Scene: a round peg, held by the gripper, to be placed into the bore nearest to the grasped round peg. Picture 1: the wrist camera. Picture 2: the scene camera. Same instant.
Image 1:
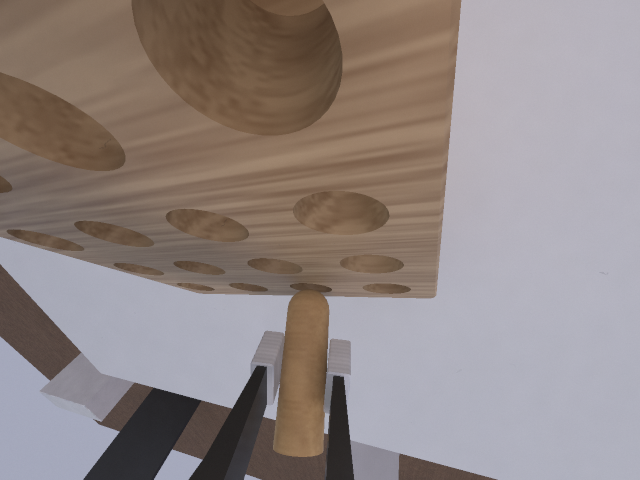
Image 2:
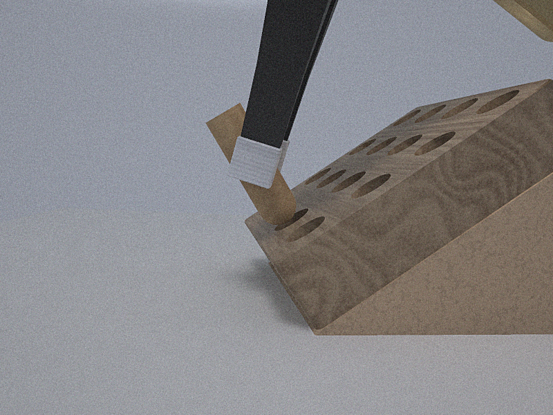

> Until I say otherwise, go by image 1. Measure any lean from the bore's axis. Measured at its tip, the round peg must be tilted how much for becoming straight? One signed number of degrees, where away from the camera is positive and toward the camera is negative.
-2.9°
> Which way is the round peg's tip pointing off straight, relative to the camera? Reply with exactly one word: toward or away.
away
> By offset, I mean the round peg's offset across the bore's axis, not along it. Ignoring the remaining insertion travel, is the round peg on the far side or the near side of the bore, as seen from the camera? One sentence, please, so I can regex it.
It is on the far side.
